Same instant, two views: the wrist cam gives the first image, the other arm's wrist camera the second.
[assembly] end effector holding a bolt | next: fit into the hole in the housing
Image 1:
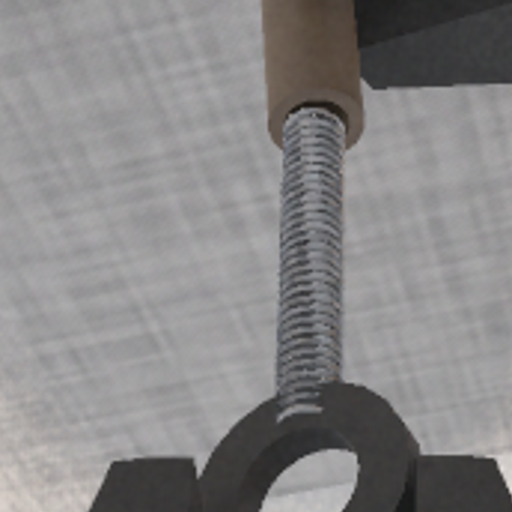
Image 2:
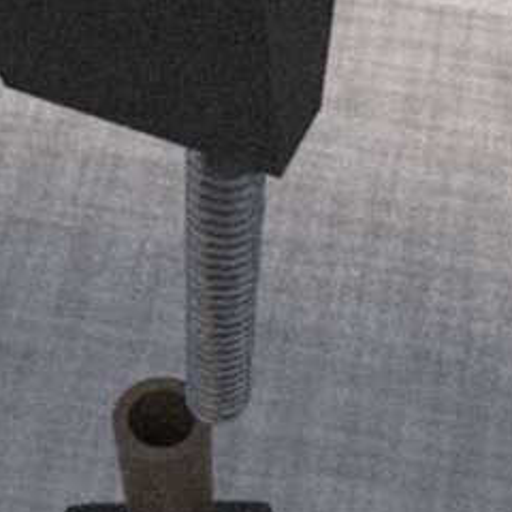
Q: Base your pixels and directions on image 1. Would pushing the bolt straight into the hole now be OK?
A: No. Swing the bolt's tail end 4 degrees right, pivoting on its tip. Shift the bolt 5 mm farther from the camera. Then slide it straight in.
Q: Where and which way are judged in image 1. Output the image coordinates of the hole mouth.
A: x=316, y=124
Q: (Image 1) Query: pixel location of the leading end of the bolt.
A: x=314, y=129
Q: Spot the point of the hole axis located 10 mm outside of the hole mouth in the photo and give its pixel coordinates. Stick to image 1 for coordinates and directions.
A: x=323, y=214
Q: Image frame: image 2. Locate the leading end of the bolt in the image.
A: x=218, y=399
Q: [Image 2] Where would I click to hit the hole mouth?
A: x=161, y=418
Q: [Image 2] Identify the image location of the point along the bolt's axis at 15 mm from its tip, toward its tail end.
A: x=222, y=266
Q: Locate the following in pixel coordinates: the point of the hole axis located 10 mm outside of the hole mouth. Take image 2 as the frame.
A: x=154, y=348
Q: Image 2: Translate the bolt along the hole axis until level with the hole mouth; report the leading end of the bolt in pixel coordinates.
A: x=218, y=435
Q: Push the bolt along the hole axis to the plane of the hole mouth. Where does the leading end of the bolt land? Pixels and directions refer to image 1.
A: x=310, y=80
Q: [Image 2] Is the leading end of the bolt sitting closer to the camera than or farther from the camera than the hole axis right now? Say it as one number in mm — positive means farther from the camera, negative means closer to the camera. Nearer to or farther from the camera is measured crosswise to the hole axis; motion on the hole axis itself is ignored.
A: -2
